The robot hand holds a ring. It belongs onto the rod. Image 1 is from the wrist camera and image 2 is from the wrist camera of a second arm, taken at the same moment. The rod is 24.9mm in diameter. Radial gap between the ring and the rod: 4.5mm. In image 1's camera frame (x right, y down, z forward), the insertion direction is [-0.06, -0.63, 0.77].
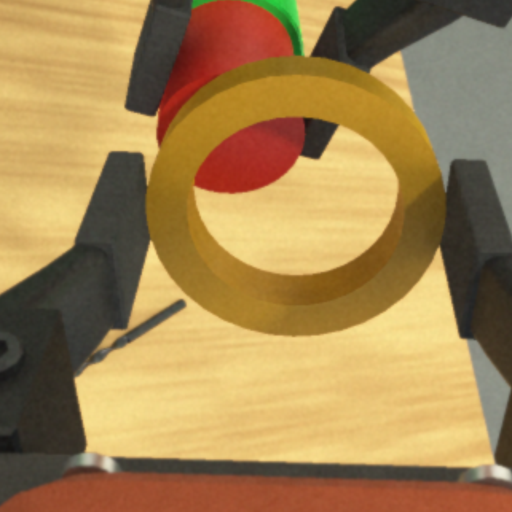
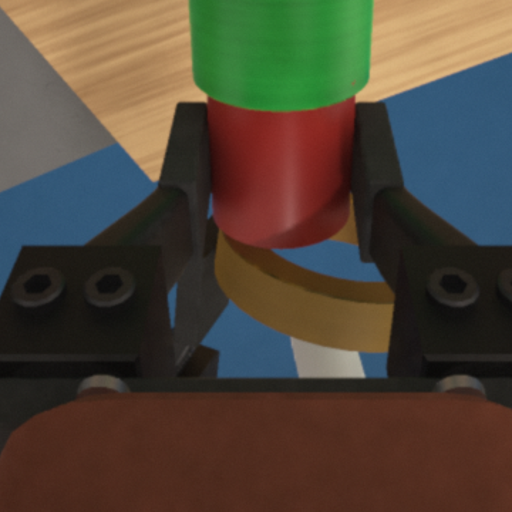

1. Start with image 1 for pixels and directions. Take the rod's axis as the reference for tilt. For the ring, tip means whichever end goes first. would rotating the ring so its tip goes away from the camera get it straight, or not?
no

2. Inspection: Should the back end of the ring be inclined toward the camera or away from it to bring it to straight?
The back end should be inclined 12° away from the camera.

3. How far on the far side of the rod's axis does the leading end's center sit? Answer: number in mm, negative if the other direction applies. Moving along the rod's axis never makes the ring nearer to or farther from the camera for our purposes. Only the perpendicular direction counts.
6.4

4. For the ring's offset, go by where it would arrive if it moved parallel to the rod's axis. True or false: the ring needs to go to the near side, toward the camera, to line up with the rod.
True

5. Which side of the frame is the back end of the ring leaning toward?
Left

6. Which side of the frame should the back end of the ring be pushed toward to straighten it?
Right

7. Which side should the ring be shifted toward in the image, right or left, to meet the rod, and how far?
Left, 10.1 mm
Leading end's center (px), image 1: (295, 190)
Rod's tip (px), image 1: (231, 137)
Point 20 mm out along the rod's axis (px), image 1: (233, 215)
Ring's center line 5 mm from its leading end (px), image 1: (295, 204)
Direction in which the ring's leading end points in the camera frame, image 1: [0.02, -0.46, 0.89]
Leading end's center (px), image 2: (343, 235)
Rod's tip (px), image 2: (281, 208)
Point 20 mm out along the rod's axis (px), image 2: (281, 295)
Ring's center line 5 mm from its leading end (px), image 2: (339, 259)
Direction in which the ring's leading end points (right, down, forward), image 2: [0.15, -0.95, -0.26]
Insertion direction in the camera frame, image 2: [0.00, -0.90, -0.43]
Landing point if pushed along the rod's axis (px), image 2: (345, 202)
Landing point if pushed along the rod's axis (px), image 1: (292, 162)
